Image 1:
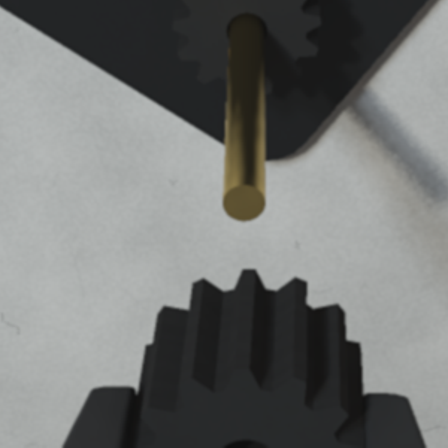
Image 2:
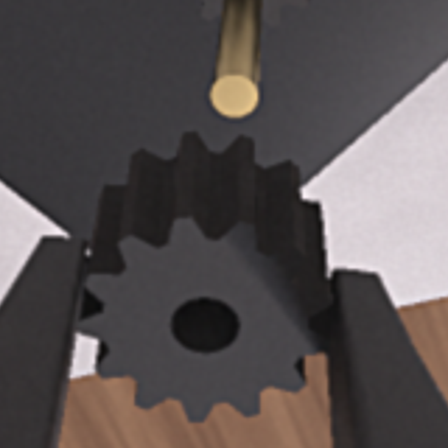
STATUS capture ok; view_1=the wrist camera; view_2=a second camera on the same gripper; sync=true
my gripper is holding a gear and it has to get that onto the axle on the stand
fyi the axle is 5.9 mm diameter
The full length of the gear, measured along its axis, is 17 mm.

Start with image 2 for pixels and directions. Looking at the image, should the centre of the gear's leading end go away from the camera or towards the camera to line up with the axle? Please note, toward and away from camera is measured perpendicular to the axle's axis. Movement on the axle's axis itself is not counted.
Towards

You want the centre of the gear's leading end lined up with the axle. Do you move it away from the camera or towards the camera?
Towards

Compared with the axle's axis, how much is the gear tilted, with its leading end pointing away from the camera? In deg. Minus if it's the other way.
-1

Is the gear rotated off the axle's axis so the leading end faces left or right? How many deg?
2° left

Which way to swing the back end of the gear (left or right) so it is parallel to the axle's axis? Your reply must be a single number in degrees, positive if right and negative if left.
-2

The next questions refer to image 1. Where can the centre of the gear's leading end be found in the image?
[253, 359]

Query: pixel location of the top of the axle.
[244, 203]

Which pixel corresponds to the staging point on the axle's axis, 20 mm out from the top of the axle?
[242, 296]

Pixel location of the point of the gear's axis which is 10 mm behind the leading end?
[249, 420]

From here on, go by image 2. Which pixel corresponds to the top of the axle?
[234, 95]

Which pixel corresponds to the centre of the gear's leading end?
[208, 232]

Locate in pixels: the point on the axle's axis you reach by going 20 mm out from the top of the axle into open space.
[227, 171]

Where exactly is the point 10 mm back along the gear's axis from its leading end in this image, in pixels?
[206, 286]

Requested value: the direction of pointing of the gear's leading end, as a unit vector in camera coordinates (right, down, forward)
[0.03, -0.57, 0.82]

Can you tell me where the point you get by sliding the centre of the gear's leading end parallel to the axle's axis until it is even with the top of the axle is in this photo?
[222, 100]

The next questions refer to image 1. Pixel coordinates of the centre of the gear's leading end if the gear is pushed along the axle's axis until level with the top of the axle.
[254, 198]
